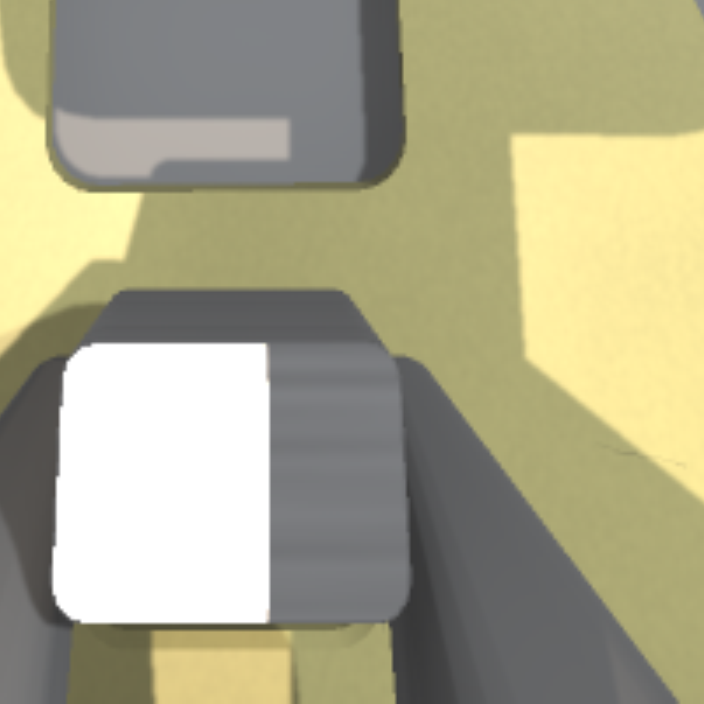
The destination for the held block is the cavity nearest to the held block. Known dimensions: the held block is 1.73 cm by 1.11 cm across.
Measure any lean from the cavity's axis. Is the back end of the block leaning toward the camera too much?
Yes
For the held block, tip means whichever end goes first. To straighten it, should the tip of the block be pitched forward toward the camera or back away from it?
The tip should be pitched forward toward the camera.
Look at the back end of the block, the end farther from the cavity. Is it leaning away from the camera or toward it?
Toward it
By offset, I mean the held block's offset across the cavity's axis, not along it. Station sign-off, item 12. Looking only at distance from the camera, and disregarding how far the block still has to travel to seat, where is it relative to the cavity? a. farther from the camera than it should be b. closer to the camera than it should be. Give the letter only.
b
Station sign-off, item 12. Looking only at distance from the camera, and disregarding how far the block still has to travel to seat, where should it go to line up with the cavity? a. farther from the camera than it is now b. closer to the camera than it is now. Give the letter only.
a
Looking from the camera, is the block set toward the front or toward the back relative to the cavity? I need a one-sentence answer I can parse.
It is set toward the front.
